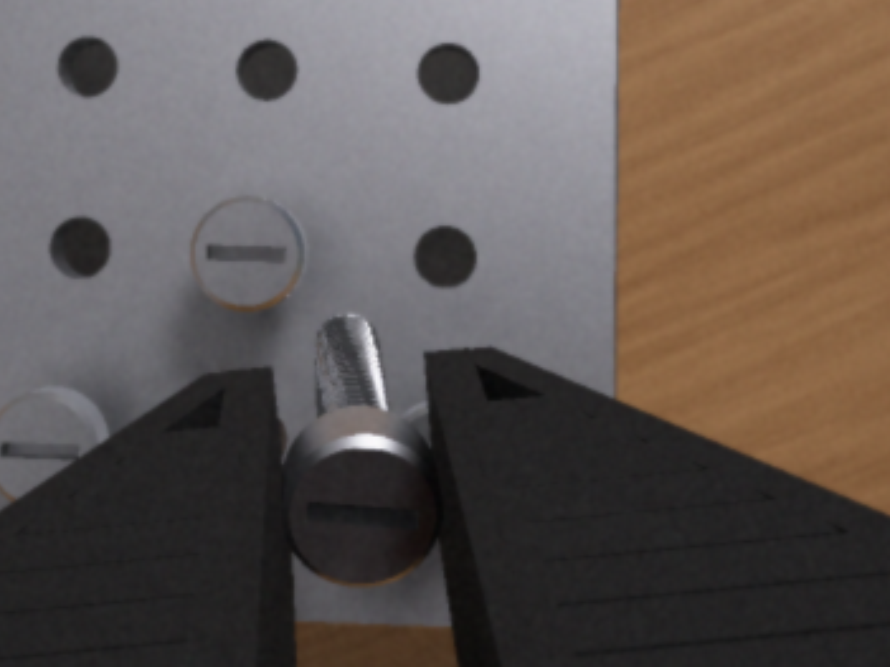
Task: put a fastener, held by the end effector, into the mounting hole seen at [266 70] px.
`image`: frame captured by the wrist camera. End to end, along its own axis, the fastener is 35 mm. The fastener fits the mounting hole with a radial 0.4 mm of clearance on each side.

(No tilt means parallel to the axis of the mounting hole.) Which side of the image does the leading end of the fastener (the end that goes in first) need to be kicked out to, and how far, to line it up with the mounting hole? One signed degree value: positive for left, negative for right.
-4.6°
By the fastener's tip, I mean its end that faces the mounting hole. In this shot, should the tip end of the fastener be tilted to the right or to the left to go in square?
It should be tilted to the right.
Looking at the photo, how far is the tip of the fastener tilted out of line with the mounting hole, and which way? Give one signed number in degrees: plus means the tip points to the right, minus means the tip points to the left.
-4.6°
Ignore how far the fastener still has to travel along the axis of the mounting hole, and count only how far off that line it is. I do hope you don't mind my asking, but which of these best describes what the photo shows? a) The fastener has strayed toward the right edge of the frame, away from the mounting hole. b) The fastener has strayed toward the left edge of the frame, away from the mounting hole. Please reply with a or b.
a
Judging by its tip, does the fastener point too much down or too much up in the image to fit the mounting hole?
up
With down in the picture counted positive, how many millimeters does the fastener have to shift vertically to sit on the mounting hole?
-27.7 mm
